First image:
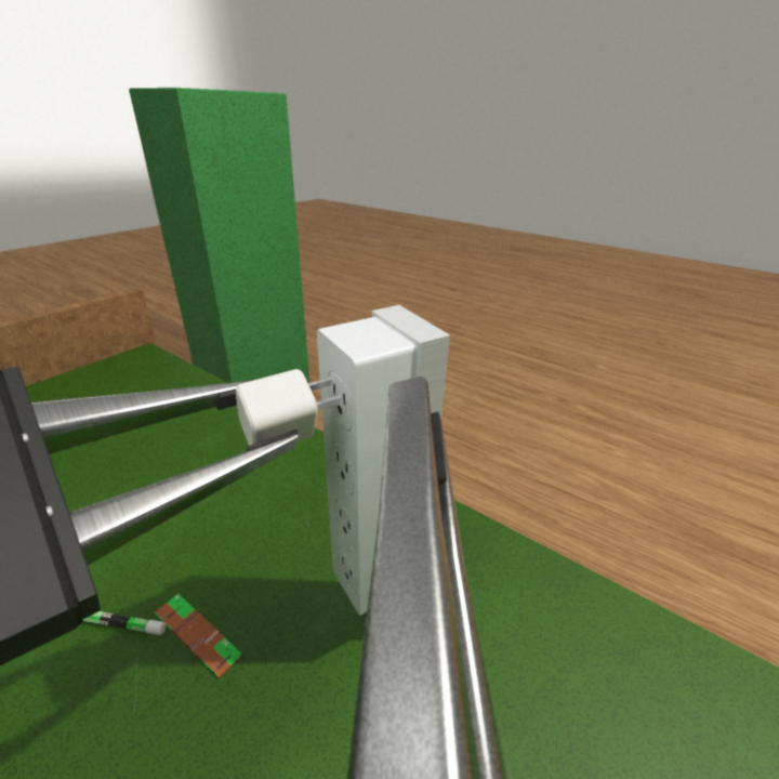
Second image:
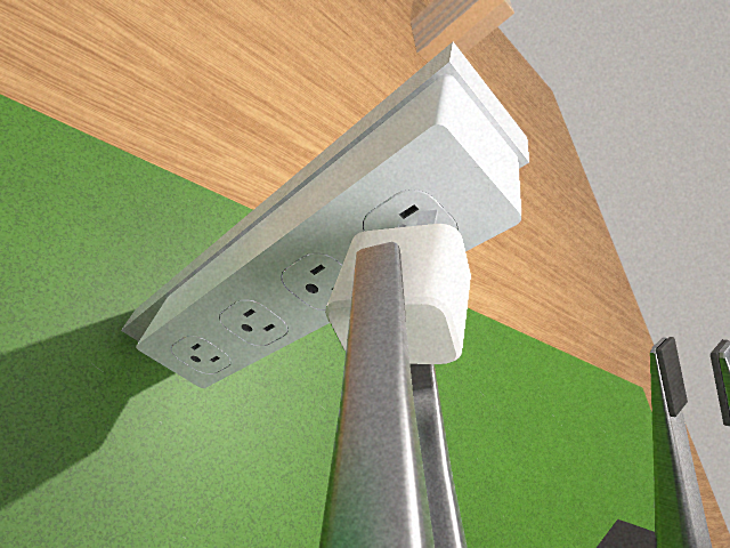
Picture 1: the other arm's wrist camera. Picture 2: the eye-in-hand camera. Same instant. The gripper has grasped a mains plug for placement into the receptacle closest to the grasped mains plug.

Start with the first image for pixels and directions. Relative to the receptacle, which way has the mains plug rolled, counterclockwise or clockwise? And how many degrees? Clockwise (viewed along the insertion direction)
clockwise, 27°

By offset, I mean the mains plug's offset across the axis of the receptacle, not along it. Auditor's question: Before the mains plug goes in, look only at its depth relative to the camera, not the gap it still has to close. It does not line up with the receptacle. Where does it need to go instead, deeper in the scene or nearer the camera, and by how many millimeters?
Deeper in the scene, 2.9 mm

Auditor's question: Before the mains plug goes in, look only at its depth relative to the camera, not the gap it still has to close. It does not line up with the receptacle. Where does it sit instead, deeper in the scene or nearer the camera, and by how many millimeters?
Nearer the camera, 2.9 mm

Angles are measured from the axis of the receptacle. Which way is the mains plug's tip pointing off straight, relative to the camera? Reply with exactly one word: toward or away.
toward

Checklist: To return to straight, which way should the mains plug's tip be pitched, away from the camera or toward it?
The tip should be pitched 3° away from the camera.
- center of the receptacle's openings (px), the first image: [339, 401]
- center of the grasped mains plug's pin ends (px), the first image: [334, 394]
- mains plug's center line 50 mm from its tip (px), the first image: [247, 421]
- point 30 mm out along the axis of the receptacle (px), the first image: [290, 416]
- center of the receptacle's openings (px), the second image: [409, 229]
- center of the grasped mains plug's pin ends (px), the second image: [419, 227]
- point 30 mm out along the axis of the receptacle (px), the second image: [398, 285]
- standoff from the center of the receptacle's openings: 2.7 mm
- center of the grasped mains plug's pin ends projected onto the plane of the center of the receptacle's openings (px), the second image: [419, 222]
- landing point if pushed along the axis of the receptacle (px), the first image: [339, 393]
